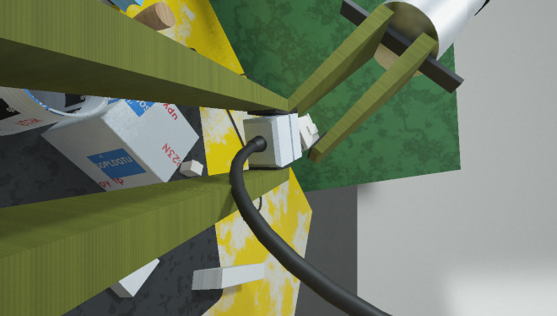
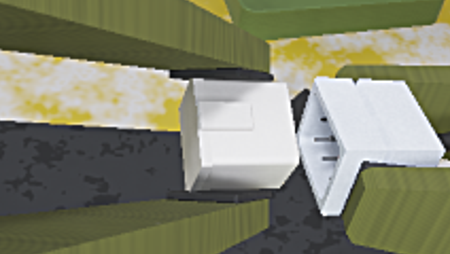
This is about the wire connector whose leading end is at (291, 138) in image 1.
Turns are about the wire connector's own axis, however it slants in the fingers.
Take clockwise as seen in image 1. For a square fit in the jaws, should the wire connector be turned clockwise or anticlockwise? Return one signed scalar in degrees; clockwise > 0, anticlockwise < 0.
-27

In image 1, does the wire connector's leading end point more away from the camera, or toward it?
toward
